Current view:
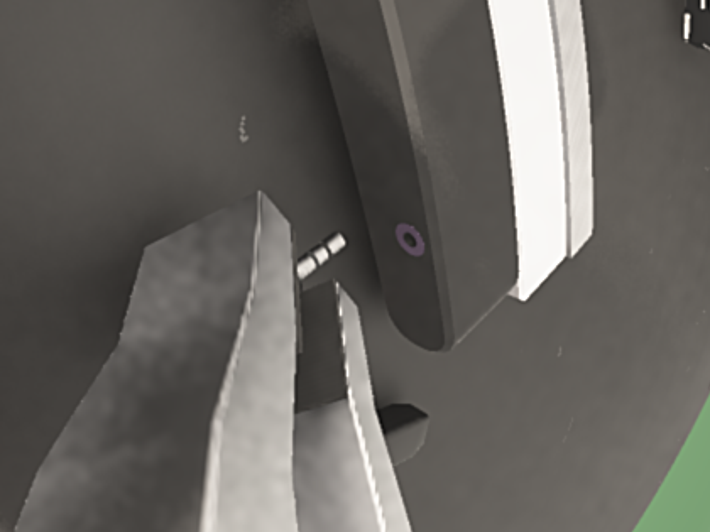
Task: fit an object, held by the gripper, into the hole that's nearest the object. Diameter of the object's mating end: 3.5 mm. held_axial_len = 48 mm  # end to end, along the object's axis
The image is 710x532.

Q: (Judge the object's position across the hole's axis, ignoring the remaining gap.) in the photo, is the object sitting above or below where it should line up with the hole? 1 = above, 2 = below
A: 1

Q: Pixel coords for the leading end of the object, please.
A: [339, 238]

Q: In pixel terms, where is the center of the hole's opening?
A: [409, 239]

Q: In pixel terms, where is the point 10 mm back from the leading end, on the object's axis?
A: [303, 266]

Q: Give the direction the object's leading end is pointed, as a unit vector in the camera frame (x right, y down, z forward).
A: [0.73, -0.53, 0.43]

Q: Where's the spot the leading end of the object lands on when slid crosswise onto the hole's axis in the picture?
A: [364, 275]

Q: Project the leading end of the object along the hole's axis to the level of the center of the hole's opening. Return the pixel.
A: [386, 204]
